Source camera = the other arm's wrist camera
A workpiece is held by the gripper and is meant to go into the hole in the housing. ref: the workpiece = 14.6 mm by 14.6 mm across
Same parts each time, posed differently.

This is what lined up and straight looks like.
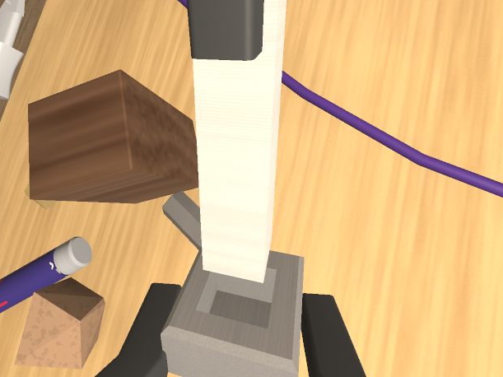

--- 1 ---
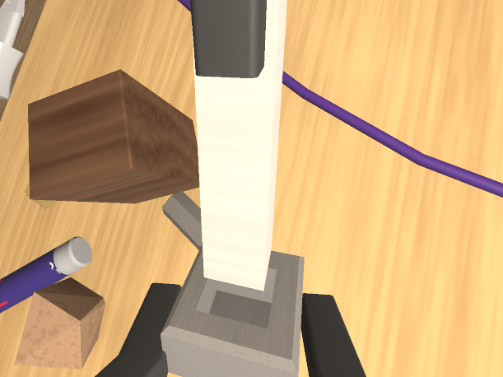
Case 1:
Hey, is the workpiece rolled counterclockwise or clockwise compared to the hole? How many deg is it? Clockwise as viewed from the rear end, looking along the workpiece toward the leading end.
0 deg
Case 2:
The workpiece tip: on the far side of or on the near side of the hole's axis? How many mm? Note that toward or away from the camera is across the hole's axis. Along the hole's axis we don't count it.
0 mm
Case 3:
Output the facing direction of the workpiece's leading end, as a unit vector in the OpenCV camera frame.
[0.02, 0.92, 0.39]

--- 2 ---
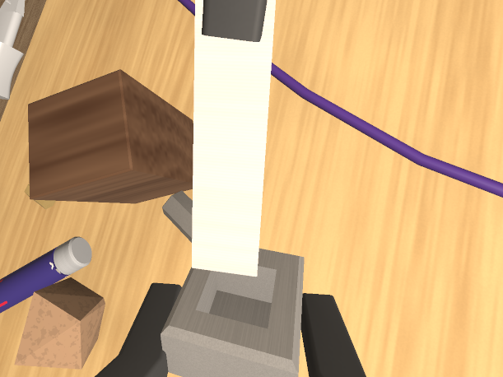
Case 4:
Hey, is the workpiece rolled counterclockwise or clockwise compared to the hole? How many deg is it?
counterclockwise, 7 deg
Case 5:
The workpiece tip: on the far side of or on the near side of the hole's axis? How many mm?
near side, 3 mm
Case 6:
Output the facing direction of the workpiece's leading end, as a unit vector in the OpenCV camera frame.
[-0.03, 0.97, 0.23]
